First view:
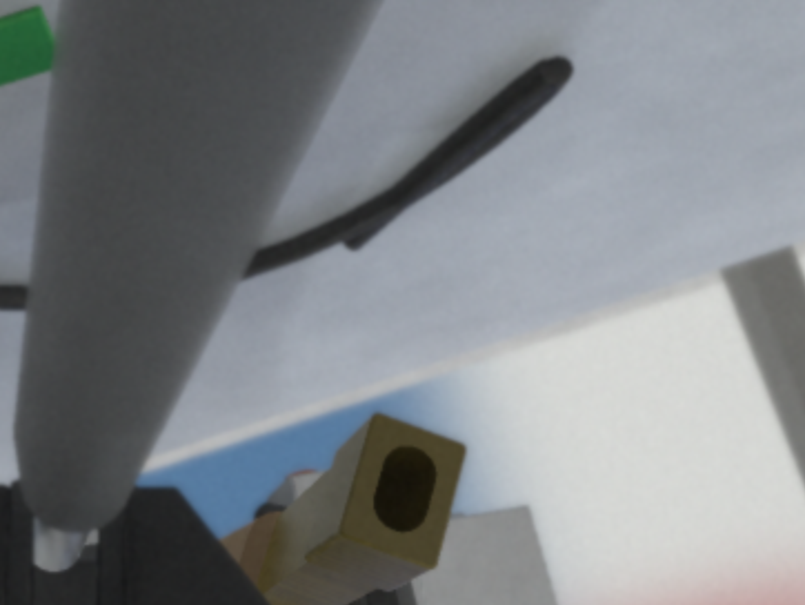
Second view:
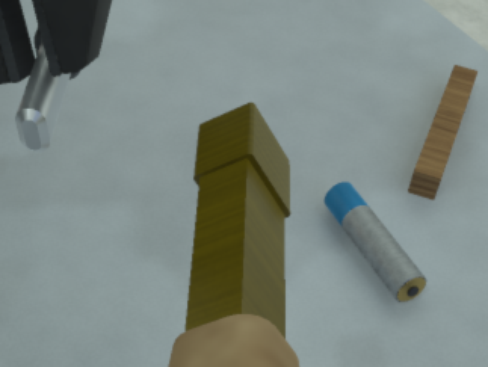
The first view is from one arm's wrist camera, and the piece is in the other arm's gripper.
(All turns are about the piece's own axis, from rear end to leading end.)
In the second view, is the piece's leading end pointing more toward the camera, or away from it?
away
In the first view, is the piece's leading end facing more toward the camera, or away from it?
toward
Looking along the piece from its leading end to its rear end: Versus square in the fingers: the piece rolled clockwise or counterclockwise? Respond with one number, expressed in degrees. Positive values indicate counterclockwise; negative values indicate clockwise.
-30
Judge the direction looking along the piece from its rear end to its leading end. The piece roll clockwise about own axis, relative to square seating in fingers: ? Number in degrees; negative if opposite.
-30
